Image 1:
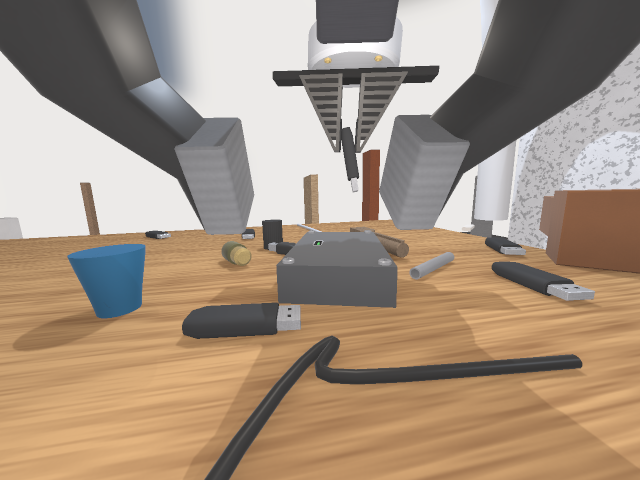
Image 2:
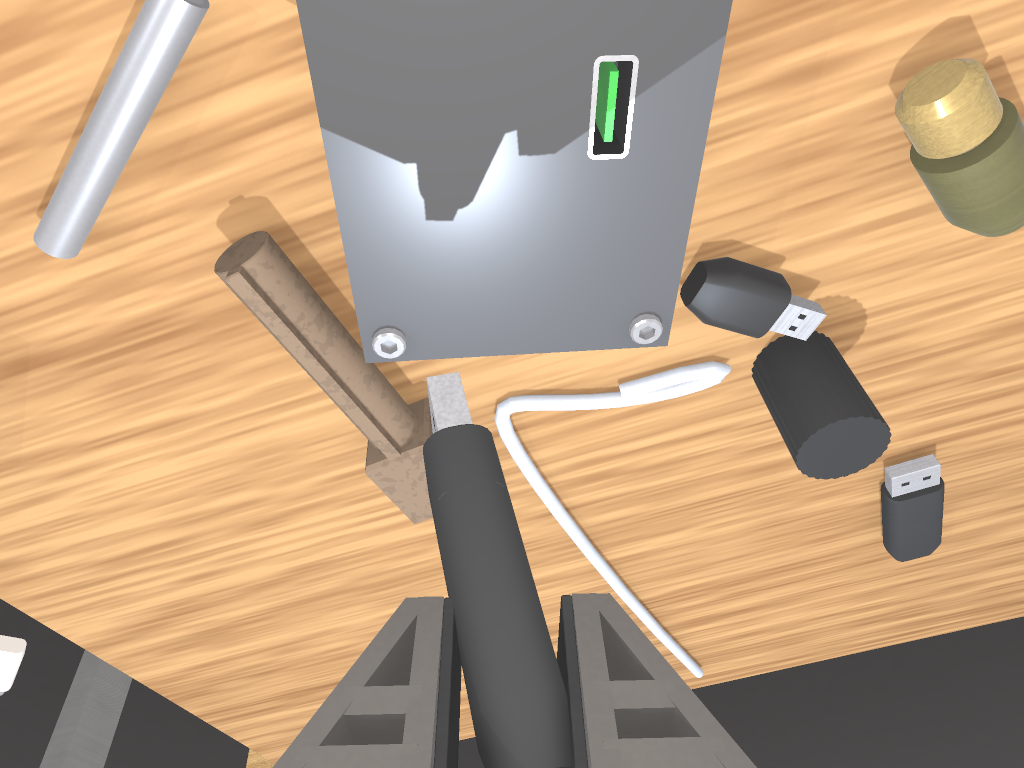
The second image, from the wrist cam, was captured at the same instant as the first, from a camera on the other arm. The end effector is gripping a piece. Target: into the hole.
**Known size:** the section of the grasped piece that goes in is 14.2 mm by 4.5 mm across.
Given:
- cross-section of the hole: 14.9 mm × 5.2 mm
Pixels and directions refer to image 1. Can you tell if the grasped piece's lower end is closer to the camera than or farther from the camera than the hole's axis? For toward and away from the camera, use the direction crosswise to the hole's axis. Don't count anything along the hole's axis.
farther
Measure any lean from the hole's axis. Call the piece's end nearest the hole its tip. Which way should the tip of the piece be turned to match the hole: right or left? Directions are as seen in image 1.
Left
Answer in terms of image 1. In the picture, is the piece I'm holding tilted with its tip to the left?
No
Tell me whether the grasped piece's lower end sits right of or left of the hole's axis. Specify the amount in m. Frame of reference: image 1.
0.030 m right
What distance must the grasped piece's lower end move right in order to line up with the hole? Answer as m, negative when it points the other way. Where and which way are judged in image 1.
-0.030
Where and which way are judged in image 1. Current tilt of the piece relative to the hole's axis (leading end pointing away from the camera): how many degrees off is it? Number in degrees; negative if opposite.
-5
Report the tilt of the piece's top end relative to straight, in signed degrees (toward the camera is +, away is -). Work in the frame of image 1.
-5°
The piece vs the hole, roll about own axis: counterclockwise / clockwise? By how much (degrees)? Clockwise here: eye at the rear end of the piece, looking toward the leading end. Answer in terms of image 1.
0°
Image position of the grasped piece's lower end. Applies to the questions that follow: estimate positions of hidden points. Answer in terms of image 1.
(355, 191)
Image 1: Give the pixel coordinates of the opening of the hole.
(318, 242)
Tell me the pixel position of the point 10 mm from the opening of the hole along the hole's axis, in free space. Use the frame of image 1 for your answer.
(317, 229)
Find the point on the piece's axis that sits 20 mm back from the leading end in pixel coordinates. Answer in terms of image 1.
(351, 167)
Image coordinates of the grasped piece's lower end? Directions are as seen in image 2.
(445, 407)
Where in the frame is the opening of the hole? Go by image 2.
(612, 109)
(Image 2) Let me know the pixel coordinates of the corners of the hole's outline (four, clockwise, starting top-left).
(599, 61), (633, 60), (623, 153), (592, 154)
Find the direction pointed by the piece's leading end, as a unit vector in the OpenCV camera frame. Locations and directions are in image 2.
[-0.24, -0.70, 0.67]
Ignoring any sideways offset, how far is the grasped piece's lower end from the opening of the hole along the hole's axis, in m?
0.038 m
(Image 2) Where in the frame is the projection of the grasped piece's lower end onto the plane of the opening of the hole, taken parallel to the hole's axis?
(443, 262)
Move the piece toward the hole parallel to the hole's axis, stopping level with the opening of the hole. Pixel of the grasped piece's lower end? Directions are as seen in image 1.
(355, 236)
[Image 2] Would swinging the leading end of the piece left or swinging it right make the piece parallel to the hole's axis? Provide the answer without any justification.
right
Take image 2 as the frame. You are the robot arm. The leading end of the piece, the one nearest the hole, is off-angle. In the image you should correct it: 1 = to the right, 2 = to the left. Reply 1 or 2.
1
